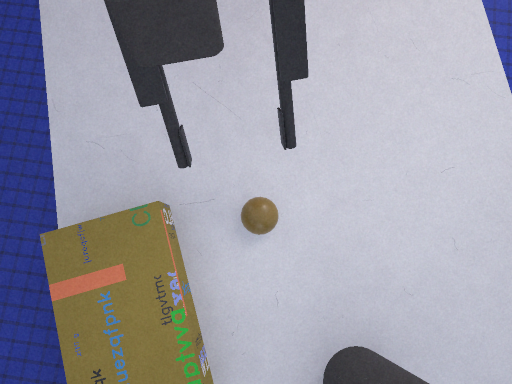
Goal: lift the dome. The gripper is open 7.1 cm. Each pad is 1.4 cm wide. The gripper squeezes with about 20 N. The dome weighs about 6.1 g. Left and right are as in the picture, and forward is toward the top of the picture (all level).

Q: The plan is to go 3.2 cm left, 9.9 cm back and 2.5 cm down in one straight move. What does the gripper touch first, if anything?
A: The box
